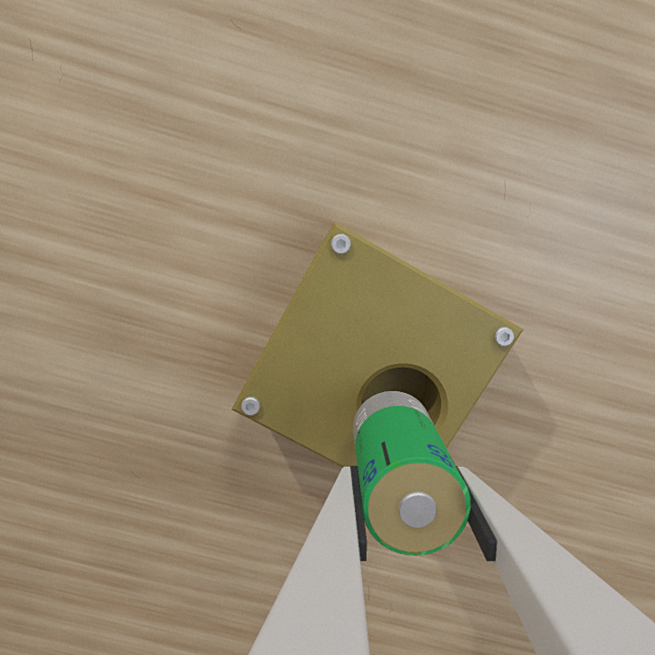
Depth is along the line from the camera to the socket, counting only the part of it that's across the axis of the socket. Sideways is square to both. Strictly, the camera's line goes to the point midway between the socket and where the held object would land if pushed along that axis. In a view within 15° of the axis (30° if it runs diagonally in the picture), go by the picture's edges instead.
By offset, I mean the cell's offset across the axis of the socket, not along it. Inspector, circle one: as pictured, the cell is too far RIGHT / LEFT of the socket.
Left
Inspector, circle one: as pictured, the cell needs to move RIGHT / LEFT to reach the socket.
Right
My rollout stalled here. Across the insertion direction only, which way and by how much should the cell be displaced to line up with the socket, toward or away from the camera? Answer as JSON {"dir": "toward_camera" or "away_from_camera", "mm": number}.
{"dir": "toward_camera", "mm": 0.9}
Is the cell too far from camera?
Yes
